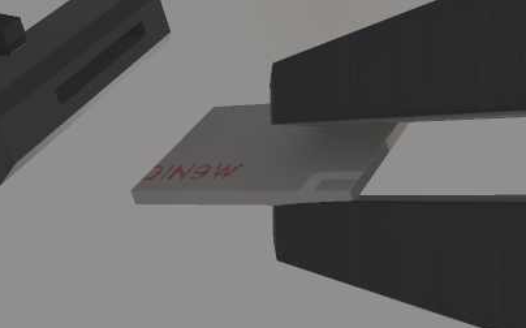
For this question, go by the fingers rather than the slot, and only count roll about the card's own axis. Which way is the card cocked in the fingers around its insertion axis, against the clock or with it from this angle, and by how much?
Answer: Against the clock, 30°
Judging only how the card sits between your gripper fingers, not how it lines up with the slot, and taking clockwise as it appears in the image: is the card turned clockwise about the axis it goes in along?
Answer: No
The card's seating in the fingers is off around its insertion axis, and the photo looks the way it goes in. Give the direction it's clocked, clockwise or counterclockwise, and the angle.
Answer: counterclockwise, 30°
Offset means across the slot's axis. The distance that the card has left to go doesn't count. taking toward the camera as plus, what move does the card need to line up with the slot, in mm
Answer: -1.9 mm
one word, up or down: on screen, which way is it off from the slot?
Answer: down
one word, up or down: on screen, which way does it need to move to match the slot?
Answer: up
